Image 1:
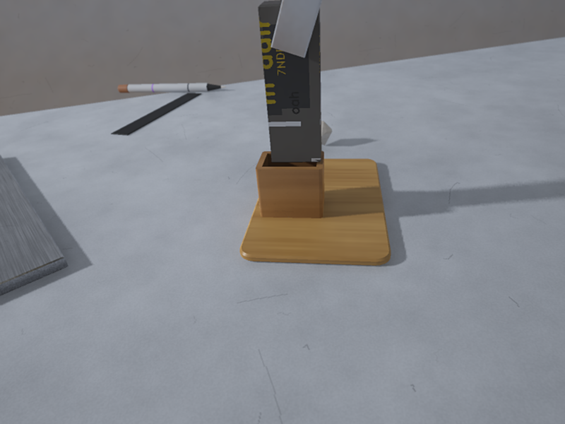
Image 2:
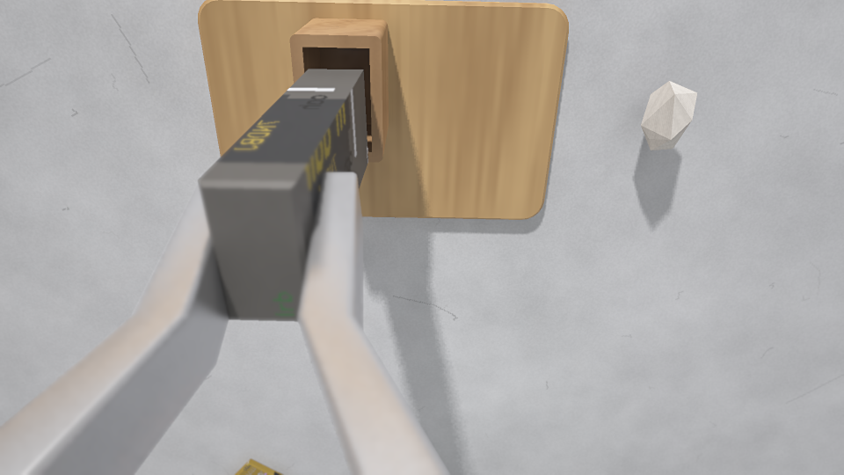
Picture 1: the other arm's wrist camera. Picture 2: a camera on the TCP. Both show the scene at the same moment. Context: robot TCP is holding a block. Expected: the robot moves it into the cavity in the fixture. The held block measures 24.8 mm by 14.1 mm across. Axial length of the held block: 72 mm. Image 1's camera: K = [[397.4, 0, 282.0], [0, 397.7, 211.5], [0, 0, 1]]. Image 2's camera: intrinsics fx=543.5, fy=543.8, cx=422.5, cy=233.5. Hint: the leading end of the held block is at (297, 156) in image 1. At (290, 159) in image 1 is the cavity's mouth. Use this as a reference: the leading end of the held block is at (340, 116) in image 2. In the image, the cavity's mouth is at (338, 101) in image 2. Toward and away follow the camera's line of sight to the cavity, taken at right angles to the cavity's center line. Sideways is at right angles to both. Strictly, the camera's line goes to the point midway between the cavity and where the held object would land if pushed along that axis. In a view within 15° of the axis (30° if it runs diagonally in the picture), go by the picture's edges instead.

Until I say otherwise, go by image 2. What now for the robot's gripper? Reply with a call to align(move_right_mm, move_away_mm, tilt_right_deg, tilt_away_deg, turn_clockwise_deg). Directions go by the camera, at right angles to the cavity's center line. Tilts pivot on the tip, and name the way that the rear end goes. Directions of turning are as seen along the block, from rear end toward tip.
align(-1.9, -2.9, 2, -1, 1)
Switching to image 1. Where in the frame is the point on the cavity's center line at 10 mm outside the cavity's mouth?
(289, 141)
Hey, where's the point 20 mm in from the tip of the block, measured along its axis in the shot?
(295, 119)
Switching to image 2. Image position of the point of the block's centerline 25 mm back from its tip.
(321, 149)
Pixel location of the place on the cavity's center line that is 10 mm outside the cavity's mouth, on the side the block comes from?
(333, 112)
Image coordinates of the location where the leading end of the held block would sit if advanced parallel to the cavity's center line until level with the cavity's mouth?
(340, 114)
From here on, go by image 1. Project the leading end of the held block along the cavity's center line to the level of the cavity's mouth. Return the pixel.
(297, 159)
